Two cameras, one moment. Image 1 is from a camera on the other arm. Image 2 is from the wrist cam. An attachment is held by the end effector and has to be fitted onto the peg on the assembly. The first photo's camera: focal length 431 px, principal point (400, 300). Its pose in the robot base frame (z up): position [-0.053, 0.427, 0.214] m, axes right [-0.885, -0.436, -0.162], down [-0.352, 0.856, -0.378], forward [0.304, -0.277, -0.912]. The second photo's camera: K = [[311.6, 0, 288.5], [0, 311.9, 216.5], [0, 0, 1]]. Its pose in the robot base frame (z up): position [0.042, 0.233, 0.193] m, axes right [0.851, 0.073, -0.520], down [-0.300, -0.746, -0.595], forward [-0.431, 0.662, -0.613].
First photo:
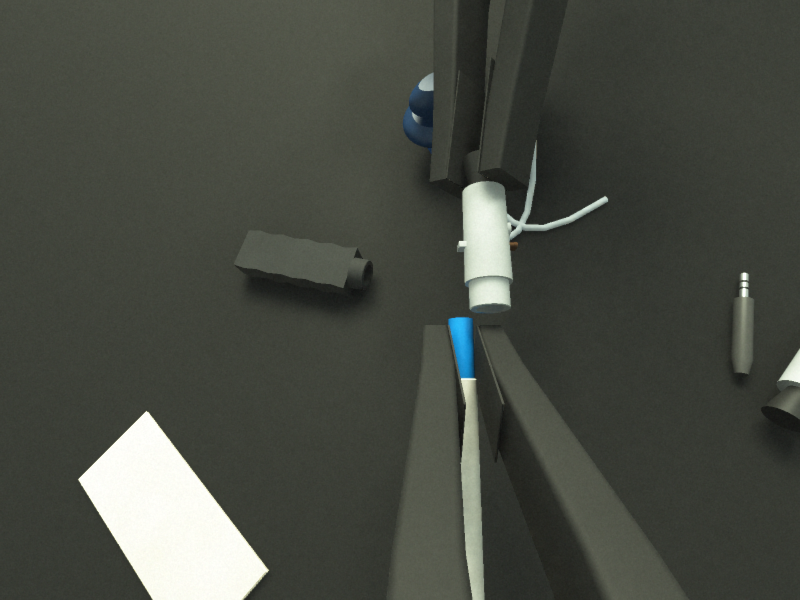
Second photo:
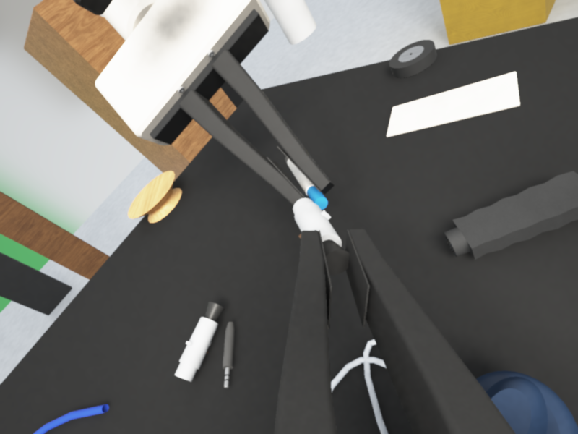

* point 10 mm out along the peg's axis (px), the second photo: (325, 209)
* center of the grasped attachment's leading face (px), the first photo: (490, 309)
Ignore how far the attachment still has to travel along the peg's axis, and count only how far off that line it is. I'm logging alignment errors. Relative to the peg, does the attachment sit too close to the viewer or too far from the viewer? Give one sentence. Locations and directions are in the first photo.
It sits too close to the viewer.
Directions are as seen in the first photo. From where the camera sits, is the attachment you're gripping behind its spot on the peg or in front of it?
In front
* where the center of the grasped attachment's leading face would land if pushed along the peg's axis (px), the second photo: (302, 206)
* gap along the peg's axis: 2.4 mm
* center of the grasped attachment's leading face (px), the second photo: (303, 207)
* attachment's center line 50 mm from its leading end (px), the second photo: (329, 250)
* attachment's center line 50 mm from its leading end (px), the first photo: (482, 184)
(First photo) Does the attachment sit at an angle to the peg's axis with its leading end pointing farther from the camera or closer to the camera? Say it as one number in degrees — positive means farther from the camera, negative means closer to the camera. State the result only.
-4
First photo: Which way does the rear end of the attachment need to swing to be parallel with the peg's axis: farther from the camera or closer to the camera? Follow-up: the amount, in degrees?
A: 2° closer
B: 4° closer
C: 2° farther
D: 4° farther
B
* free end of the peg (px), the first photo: (460, 319)
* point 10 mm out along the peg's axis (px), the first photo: (459, 293)
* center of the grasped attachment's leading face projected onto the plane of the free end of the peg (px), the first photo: (490, 315)
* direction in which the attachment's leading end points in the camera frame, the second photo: [-0.23, -0.47, 0.85]
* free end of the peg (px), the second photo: (321, 203)
